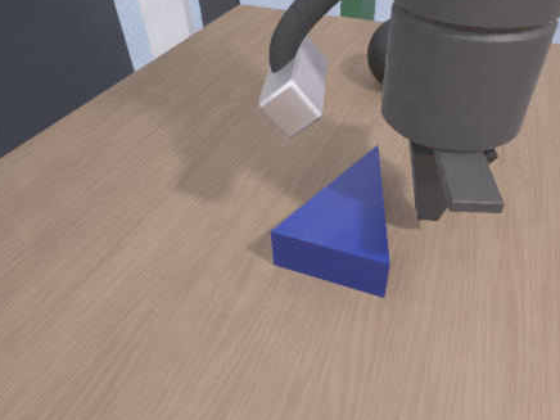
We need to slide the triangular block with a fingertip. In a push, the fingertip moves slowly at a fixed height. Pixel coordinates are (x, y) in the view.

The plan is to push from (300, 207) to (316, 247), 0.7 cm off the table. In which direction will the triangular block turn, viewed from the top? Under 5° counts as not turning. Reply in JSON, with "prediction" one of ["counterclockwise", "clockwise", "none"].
{"prediction": "counterclockwise"}

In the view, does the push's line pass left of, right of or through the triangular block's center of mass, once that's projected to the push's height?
Left of it

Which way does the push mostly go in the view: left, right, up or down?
down
